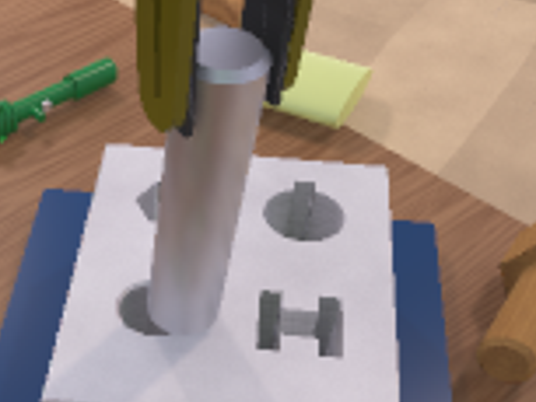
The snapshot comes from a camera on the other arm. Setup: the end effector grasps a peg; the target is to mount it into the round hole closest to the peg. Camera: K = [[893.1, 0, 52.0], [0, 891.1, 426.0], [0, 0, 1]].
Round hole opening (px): x=154, y=307
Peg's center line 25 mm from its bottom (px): x=192, y=246
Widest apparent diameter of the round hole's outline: 72 px
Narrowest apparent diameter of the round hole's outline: 51 px
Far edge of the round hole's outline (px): x=156, y=282
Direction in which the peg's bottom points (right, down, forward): [0.01, 0.59, 0.81]
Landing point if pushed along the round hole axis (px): x=181, y=315
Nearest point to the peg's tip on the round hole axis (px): x=154, y=304
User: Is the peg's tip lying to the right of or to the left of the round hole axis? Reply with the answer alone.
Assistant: Right
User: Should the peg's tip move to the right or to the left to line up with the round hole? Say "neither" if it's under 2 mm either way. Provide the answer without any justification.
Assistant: Left
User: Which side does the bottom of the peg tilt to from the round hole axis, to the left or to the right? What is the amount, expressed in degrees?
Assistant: Left, 2 degrees
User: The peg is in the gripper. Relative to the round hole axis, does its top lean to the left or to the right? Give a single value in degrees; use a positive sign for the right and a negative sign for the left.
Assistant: 2
